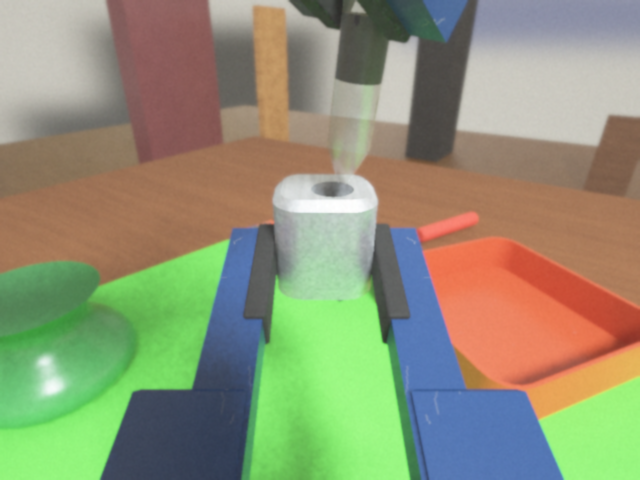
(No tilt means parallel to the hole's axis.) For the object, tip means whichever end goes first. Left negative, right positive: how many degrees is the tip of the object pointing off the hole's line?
-6°

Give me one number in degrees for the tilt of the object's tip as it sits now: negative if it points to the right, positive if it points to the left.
+6°

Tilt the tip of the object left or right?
Right

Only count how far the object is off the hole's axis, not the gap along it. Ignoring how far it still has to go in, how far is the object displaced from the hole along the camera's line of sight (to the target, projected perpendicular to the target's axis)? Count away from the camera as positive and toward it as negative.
-1.4 mm

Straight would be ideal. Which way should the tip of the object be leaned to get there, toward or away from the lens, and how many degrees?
Toward the lens, 5°

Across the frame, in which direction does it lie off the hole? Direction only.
right
